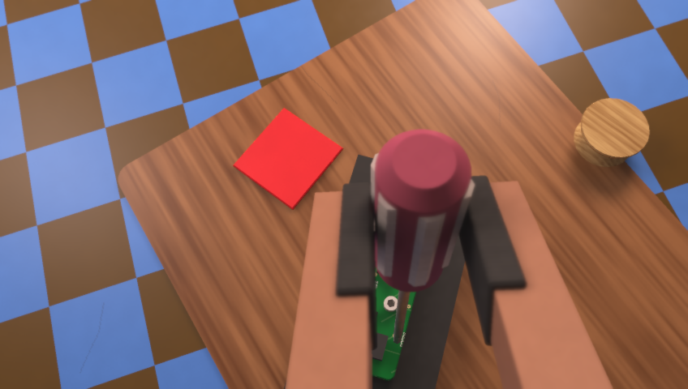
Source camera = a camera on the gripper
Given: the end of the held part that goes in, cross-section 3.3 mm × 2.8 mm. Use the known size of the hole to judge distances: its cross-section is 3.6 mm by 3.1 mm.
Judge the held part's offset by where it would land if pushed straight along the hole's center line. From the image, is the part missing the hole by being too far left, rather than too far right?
No
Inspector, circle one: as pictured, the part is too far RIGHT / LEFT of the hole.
Right
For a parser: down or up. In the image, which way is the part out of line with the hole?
down
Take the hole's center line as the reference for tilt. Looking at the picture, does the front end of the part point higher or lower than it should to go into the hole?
lower
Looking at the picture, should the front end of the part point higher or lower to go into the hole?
higher
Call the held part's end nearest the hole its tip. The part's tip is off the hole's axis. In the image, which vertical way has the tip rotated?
Down
